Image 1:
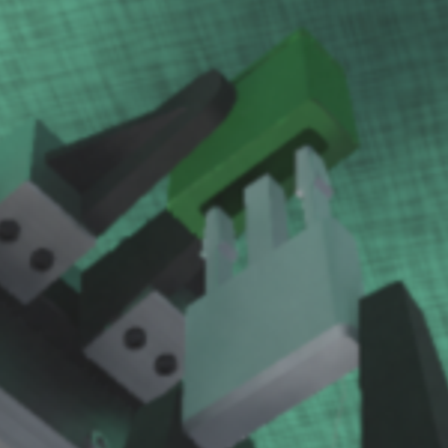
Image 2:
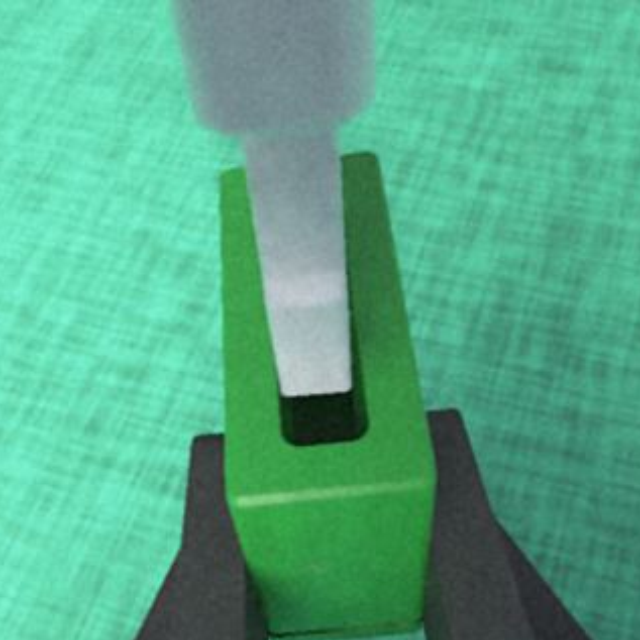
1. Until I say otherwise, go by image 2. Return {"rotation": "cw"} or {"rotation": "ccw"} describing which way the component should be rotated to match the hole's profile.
{"rotation": "ccw"}
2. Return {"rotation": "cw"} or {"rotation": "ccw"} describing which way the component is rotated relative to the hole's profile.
{"rotation": "cw"}
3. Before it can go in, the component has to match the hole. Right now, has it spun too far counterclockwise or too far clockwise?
clockwise
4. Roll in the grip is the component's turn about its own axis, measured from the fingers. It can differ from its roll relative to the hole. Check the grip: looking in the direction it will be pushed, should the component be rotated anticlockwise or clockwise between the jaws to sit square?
It should be rotated clockwise between the jaws.
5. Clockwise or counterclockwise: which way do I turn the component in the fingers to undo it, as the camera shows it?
clockwise
